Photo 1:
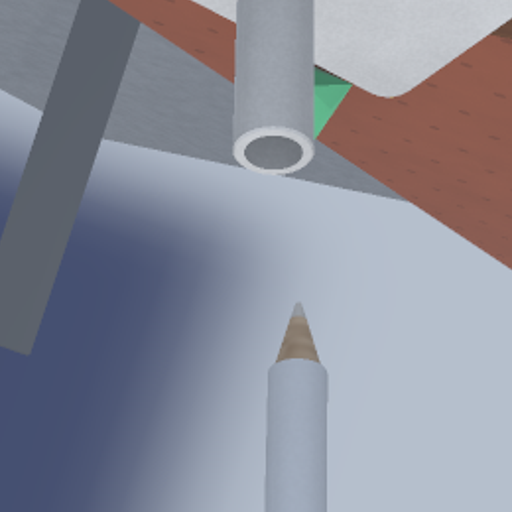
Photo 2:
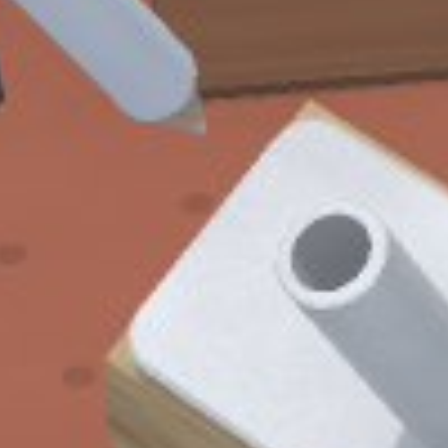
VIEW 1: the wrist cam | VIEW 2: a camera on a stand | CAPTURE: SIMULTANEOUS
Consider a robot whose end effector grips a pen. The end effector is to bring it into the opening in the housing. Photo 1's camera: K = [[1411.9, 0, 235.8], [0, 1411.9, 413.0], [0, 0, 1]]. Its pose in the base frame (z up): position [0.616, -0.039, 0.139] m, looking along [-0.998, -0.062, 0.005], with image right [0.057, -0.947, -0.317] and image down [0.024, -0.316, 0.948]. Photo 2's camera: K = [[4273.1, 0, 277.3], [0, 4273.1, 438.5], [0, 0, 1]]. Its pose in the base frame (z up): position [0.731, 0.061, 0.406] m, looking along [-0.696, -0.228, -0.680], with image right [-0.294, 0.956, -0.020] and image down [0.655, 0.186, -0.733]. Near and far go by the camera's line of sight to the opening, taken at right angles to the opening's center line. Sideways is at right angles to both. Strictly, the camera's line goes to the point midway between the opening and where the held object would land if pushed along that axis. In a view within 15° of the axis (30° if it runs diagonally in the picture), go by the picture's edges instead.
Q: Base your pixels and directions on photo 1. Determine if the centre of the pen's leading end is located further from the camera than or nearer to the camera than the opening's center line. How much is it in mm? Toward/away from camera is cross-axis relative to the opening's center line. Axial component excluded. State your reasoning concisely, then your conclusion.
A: Photo 1: leading end at (298, 303), opening at (273, 152)
Photo 2: leading end at (202, 129), opening at (330, 252)
Let g be the gap along the axis, d the offset away from photo 1's camera, and s the offset to the right in photo 1
s ≈ 4.2 mm
In photo 1 it looks 23.3 mm out along the axis: 0.82 g + 0.57 d - 0.01 s = 23.3
In photo 2 it looks -1.9 mm across the axis (right is positive): 0.61 d - 0.79 s = -1.9
Solving: g = 26.8 mm, d = 2.3 mm
So: Further, 2.3 mm

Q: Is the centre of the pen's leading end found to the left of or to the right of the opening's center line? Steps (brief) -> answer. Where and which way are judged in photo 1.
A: Leading end at (298, 303), opening at (273, 152)
Gap along the axis ≈ 26.9 mm
Pushed straight in, it lands at (298, 161)
Its miss has a component of 25.4 px to the right
Scale that way ≈ 6.07 px/mm
Offset = 25.4 / 6.07 = 4.2 mm
So: Right
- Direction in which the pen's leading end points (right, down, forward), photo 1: [0.03, -0.88, 0.47]
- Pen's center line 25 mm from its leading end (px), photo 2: (107, 30)
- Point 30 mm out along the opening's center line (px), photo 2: (226, 129)
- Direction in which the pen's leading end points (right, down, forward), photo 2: [0.37, 0.34, 0.86]
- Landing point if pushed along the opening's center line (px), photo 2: (296, 238)
